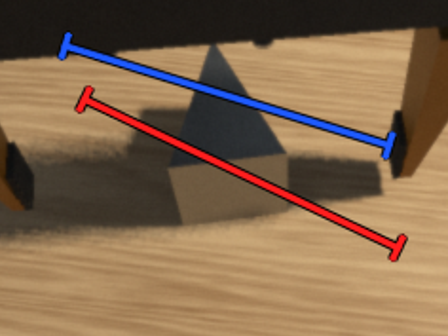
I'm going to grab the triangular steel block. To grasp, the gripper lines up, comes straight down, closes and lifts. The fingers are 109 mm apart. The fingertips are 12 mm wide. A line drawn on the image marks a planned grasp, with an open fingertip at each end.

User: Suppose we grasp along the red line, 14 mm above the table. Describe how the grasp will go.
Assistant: It's held firmly, and lifts cleanly.
